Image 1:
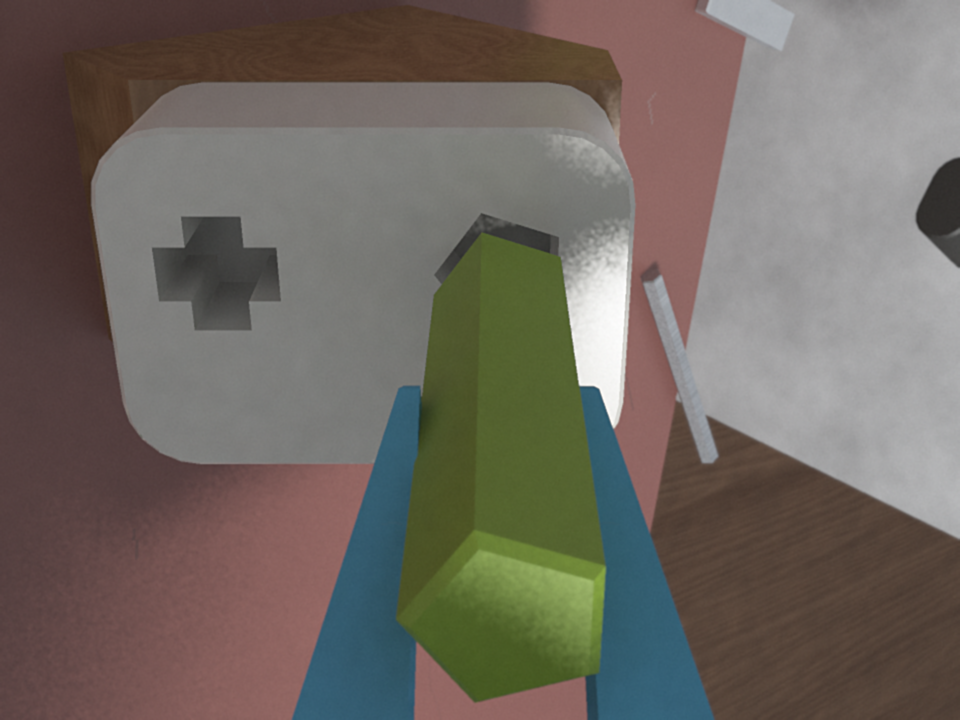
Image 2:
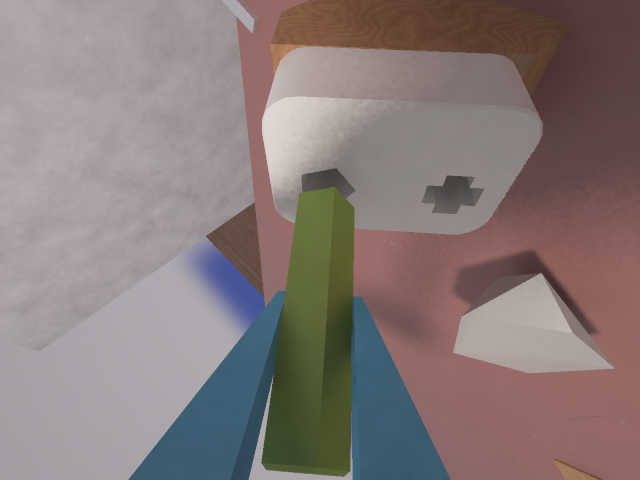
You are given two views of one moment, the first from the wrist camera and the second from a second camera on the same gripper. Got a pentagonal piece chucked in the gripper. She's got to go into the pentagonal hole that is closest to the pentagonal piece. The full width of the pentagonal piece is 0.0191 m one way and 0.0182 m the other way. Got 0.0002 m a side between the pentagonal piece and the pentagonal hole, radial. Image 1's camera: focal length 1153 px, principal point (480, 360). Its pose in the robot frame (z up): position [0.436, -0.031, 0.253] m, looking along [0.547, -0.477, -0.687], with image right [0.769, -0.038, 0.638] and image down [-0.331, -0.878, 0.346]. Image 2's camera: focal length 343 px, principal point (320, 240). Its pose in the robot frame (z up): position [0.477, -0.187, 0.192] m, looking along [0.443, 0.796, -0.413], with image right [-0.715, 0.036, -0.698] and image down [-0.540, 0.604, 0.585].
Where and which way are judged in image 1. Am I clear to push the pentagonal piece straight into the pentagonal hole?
Yes. It's lined up and straight, so guide it straight in.
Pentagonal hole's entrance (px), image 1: (502, 274)
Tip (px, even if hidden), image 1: (503, 292)
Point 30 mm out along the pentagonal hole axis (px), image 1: (506, 365)
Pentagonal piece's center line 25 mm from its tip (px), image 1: (504, 369)
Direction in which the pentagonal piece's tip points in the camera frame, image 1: [0.01, -0.44, 0.90]
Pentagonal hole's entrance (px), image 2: (326, 188)
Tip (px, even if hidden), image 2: (324, 203)
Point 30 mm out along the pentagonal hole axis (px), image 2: (318, 262)
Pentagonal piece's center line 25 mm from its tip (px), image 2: (319, 268)
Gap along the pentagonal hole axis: 6.9 mm
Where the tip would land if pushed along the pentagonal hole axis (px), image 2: (326, 189)
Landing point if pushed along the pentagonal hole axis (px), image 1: (502, 274)
